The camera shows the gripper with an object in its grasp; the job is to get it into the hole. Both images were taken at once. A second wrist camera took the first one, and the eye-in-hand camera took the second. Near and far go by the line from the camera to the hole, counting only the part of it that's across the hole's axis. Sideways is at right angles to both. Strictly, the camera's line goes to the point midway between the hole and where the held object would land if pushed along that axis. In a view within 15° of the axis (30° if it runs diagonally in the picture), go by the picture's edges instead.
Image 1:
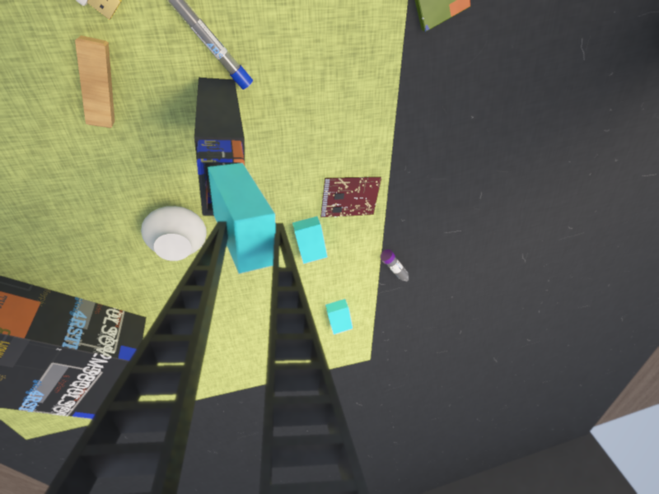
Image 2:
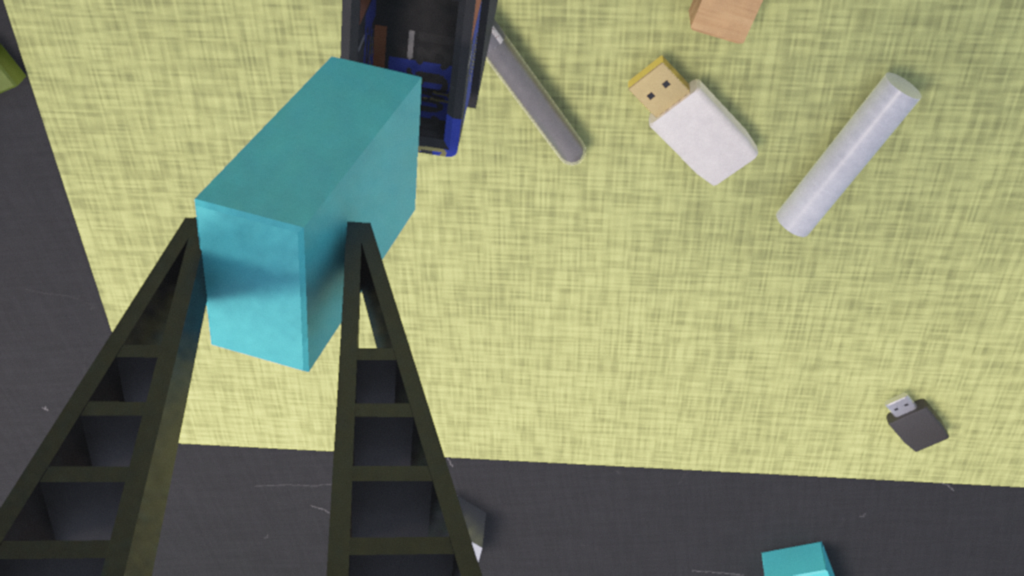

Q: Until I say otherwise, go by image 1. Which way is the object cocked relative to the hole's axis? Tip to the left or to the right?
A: Left
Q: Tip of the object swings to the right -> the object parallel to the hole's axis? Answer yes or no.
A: Yes
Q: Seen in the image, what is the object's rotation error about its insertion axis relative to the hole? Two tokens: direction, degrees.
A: anticlockwise 2.0
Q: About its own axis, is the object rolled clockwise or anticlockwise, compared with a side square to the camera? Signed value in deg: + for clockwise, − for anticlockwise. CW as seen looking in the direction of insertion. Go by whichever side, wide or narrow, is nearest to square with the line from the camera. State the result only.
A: 18.9
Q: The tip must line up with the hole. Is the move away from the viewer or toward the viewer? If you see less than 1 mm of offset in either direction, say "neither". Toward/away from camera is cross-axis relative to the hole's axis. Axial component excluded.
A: Away
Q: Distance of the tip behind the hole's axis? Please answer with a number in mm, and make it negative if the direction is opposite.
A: -6
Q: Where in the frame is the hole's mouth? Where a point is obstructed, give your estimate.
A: (222, 188)
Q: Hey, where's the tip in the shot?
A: (227, 189)
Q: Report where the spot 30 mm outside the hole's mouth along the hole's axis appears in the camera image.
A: (224, 227)
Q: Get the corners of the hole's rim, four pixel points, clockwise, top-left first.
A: (203, 164), (238, 164), (240, 210), (207, 211)
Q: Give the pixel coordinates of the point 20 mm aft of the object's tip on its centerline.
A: (240, 214)
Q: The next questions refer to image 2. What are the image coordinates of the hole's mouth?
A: (403, 69)
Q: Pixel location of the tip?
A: (376, 134)
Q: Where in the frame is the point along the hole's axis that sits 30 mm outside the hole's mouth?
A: (368, 173)
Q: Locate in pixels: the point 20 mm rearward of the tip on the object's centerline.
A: (321, 204)
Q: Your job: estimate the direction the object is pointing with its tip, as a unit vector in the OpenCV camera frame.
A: [0.28, -0.59, 0.75]
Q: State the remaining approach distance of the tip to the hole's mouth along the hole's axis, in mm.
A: 11 mm
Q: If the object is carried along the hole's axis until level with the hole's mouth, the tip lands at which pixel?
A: (388, 100)
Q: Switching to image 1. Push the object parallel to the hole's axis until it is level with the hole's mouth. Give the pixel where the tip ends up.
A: (226, 177)
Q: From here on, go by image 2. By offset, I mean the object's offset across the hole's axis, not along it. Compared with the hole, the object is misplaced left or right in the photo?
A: Left
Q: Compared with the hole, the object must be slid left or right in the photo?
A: Right
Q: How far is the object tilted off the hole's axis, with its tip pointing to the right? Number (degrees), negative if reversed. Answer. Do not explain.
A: 11.6
